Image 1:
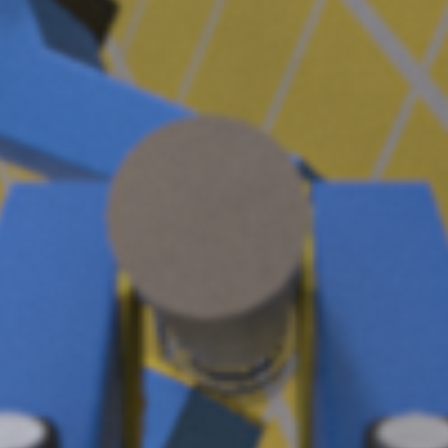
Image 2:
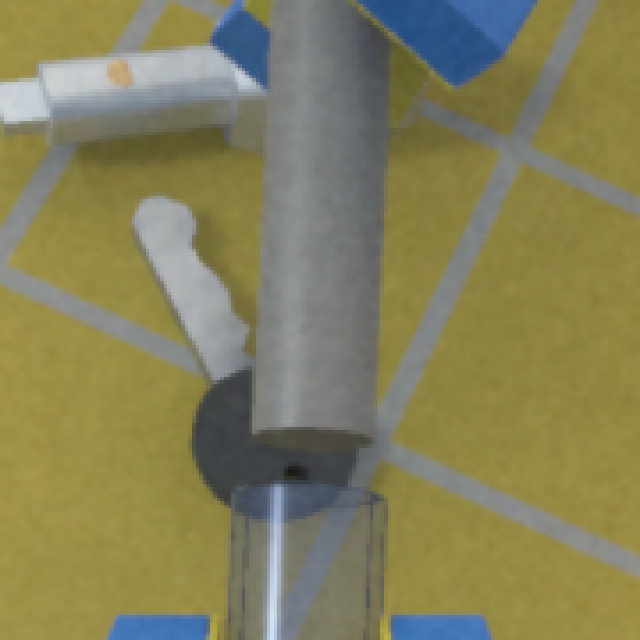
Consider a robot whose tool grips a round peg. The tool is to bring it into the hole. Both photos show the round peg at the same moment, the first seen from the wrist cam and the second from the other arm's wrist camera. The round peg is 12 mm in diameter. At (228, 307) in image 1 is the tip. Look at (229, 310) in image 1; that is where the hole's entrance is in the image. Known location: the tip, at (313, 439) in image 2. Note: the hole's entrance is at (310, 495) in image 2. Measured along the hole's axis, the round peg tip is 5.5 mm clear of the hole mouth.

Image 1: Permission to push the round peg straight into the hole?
Yes. It's lined up and straight, so slide it straight in.
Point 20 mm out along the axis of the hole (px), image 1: (227, 296)
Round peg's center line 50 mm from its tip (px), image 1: (218, 263)
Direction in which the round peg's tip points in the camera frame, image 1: [0.04, 0.02, 1.00]
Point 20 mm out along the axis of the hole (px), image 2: (318, 291)
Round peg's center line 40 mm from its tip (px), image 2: (331, 33)
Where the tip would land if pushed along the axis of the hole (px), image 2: (311, 495)
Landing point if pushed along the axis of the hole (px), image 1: (229, 311)
